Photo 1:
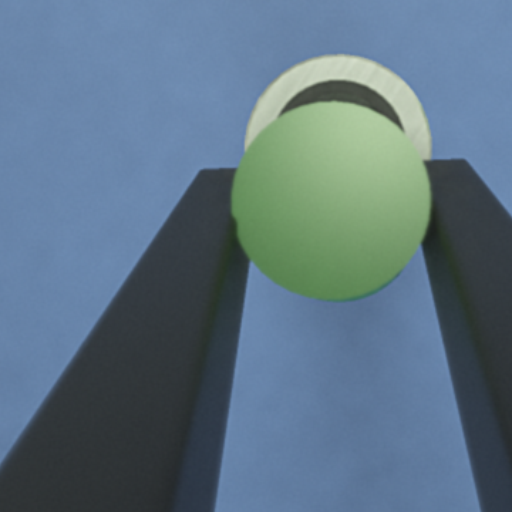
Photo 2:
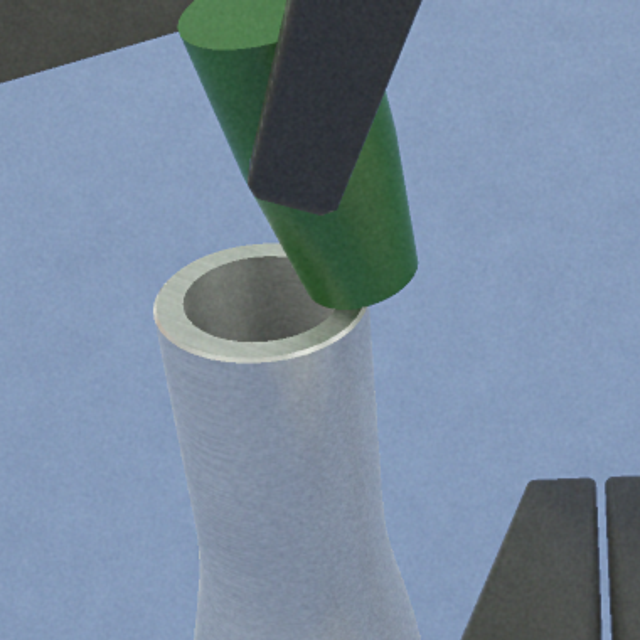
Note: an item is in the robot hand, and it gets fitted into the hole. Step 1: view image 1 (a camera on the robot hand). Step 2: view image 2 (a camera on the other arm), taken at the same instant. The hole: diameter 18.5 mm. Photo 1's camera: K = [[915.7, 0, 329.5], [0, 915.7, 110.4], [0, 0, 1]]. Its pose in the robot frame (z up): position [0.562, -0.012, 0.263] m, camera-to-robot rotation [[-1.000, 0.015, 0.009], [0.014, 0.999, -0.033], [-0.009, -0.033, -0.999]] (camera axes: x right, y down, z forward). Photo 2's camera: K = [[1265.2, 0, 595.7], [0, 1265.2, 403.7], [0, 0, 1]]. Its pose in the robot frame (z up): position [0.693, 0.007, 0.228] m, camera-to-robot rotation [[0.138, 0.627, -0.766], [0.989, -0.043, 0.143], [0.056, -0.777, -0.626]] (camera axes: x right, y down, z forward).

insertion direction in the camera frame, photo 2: [-0.06, 0.78, 0.63]

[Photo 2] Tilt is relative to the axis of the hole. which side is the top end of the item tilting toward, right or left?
left

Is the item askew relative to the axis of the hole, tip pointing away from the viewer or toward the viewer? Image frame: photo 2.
away

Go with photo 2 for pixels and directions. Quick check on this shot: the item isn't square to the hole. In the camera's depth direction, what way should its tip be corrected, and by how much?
Toward the camera, 2°
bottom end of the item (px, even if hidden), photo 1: (345, 239)
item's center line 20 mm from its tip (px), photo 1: (338, 219)
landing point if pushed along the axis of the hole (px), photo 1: (345, 237)
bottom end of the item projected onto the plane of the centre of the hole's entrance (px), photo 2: (363, 290)
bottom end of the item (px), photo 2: (362, 273)
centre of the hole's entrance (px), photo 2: (262, 297)
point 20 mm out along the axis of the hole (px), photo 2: (242, 147)
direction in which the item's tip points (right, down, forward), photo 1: [0.06, 0.25, 0.97]
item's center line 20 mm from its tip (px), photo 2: (312, 130)
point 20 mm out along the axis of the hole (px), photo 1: (338, 148)
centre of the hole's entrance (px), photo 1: (338, 147)

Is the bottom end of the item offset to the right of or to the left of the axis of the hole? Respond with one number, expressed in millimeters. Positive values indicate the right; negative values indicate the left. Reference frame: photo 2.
12.1
